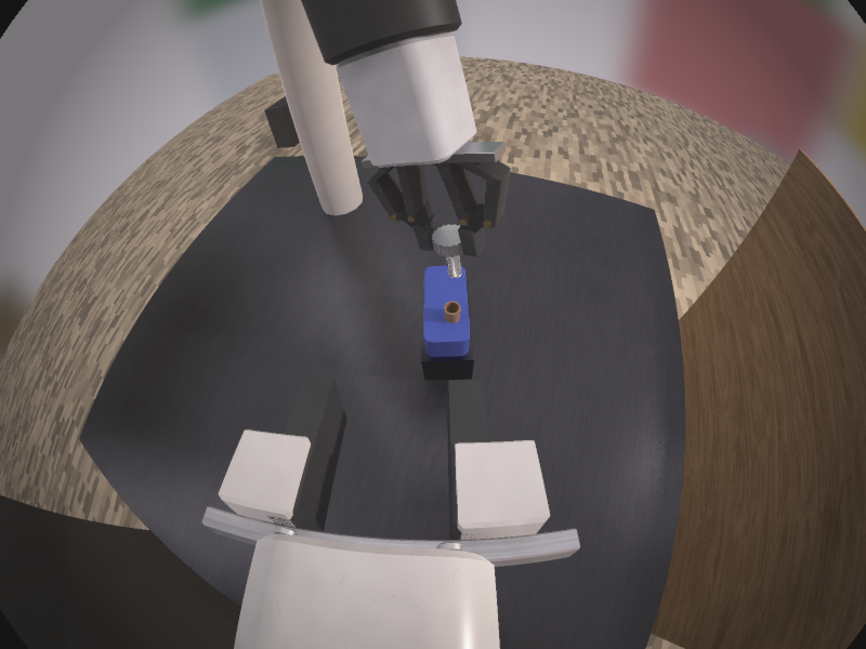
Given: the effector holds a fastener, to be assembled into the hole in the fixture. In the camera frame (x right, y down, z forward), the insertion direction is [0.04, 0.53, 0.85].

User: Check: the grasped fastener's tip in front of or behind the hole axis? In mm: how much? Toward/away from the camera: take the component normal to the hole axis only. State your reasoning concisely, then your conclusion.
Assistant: Leading end at (455, 273), hole at (452, 307)
Gap along the axis ≈ 39.0 mm
Pushed straight in, it lands at (455, 304)
Its miss has a component of 3.5 px away from the viewer
Scale that way ≈ 0.97 px/mm
Offset = 3.5 / 0.97 = 3.6 mm
Final answer: behind, 3.6 mm
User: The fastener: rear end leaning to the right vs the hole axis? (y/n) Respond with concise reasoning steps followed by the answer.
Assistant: Leading end at (455, 273)
30 mm back along its center line: (450, 243)
If it were straight, that would be at (455, 245)
The difference has a component of 4.3 px to the left
At about 1.48 px/mm, that's 4.3 / 1.48 = 2.9 mm
Its rear end leans asin(2.9 / 30) = 6° that way, so its leading end points to the right
Final answer: no
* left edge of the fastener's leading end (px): (448, 274)
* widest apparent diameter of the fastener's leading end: 13 px
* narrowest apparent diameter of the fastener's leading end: 9 px
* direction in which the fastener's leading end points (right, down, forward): [0.14, 0.58, 0.80]
